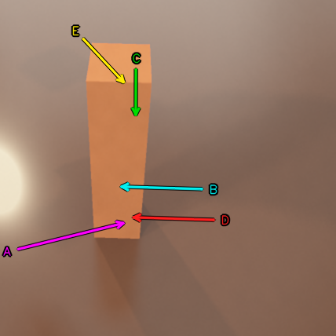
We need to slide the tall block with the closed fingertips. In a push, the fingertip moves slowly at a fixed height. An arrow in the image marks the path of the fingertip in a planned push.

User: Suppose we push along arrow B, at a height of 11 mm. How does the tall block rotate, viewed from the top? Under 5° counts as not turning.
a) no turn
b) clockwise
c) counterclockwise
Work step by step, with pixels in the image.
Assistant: The push goes from [202, 189] to [121, 186].
In the image, it goes mostly left.
The center of mass is at [118, 152]. Projected to the push's height, it's at [117, 203].
The push's line passes above the center of mass.
Pushing left, above the center of mass, turns it counterclockwise.
Answer: c
